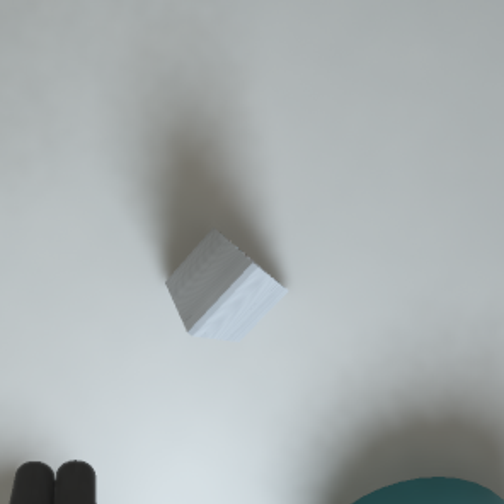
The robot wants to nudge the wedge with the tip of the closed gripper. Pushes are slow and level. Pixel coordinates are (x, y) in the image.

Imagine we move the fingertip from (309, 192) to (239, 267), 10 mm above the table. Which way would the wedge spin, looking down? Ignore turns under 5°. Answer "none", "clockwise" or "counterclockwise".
none
